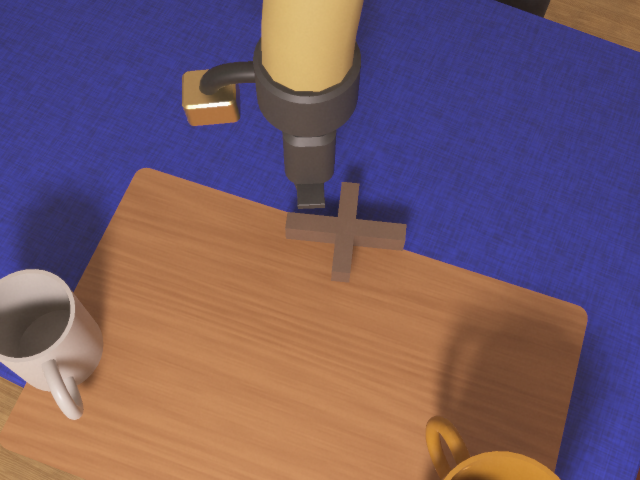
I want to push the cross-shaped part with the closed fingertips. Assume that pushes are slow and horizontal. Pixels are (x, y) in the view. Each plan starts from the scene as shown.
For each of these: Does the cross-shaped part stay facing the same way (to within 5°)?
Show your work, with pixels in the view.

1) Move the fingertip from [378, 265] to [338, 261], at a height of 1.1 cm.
Center of mass: [345, 231]
Looking along the push, its line passes 2.7 cm left of the center of mass.
Pushing on the left turns it clockwise.
Answer: No.

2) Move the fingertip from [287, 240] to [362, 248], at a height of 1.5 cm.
Center of mass: [345, 231]
Looking along the push, its line passes 1.6 cm right of the center of mass.
Pushing on the right turns it counterclockwise.
Answer: No.
